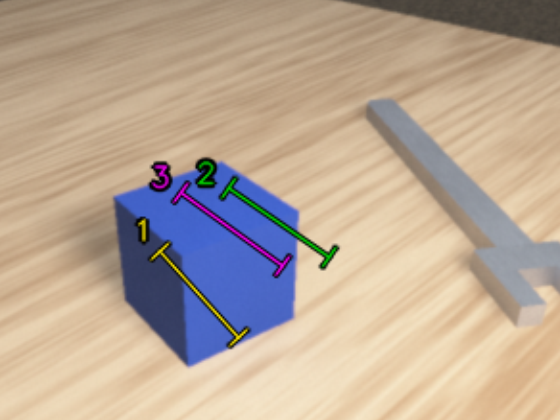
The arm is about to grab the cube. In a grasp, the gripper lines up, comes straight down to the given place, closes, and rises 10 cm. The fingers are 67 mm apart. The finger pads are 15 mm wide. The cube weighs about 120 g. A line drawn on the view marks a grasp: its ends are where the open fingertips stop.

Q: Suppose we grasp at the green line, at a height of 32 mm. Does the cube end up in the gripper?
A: No.
